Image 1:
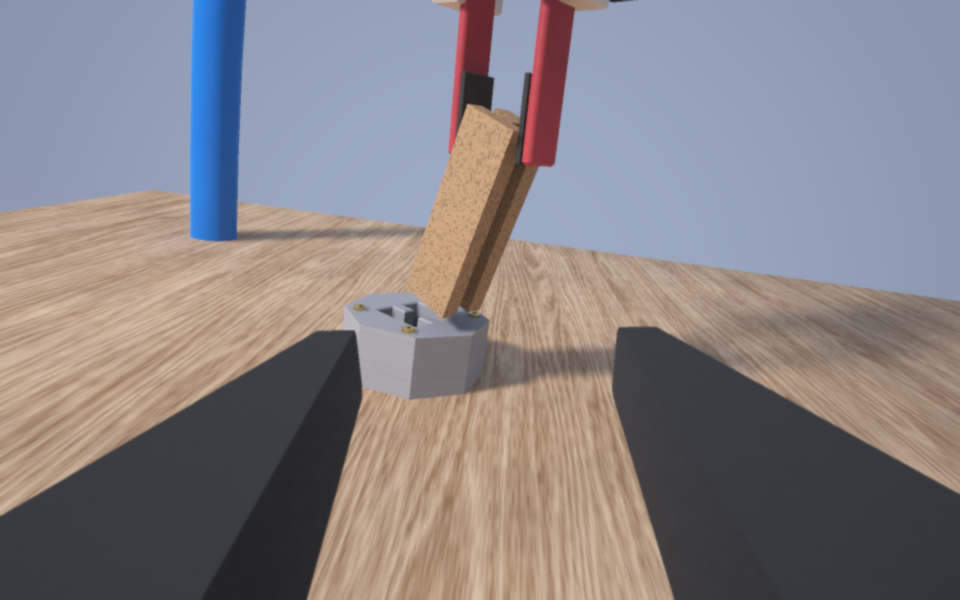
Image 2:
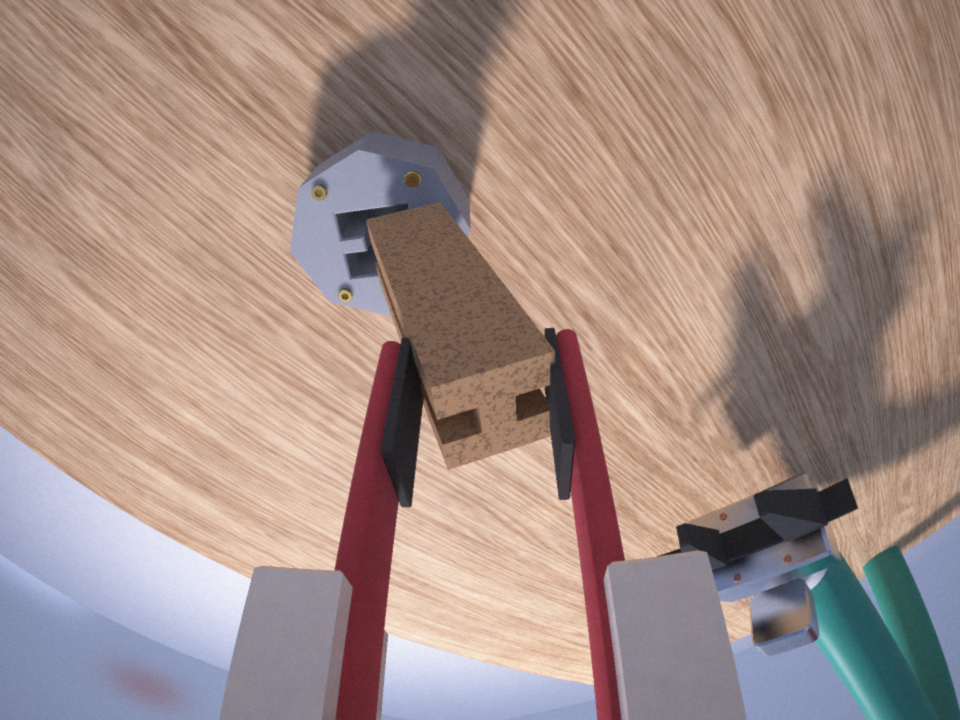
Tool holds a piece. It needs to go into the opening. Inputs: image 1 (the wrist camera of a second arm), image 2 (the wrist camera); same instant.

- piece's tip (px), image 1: [443, 298]
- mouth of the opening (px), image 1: [416, 313]
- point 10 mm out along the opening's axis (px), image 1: [418, 294]
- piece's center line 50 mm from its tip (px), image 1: [477, 208]
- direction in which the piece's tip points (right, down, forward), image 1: [-0.34, 0.82, 0.46]
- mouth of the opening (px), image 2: [377, 242]
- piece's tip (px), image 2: [409, 244]
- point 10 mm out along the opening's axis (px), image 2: [373, 254]
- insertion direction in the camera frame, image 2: [-0.02, -0.63, 0.78]
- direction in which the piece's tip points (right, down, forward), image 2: [-0.33, -0.59, 0.74]
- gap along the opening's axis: 11.7 mm
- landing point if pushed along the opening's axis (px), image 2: [412, 231]
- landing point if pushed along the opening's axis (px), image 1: [440, 320]
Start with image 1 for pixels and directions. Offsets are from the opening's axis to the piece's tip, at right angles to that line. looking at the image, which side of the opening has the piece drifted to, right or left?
right
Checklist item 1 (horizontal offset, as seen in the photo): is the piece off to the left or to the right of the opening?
Right
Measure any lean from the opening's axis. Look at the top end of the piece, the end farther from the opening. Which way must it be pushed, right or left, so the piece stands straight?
Left
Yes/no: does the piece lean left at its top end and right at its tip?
no
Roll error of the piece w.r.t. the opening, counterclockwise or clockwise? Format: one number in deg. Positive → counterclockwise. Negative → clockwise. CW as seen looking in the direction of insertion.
0
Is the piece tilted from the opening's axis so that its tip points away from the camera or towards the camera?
away
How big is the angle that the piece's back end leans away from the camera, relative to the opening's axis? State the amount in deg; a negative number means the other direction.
-13
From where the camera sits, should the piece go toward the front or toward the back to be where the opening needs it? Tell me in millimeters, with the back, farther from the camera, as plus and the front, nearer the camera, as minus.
+7.7 mm
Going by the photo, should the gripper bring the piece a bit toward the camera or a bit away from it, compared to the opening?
A bit away from the camera, 7.7 mm.
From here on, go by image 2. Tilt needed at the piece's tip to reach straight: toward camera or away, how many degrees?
Toward, 7°
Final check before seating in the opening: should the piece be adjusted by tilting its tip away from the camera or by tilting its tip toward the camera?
It should be adjusted by tilting its tip 7° toward the camera.
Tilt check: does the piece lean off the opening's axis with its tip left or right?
left
